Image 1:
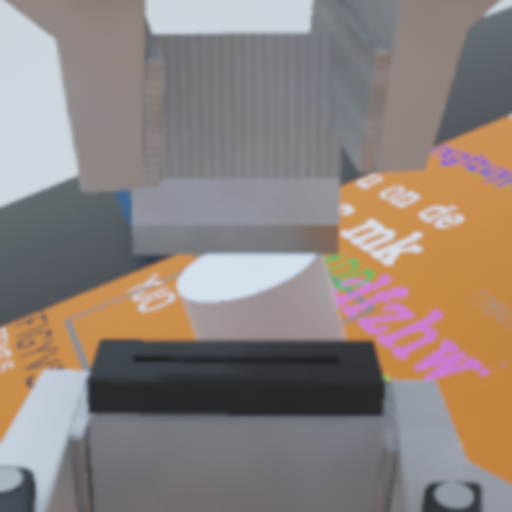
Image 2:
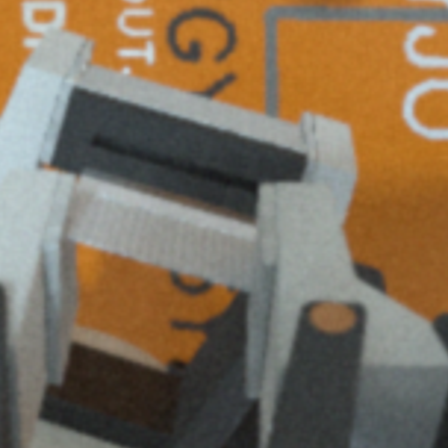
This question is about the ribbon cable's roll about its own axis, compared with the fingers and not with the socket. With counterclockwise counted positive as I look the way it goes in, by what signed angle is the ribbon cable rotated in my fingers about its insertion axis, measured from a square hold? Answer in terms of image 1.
-14.1°
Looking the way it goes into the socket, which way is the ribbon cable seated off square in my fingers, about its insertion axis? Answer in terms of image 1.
Clockwise
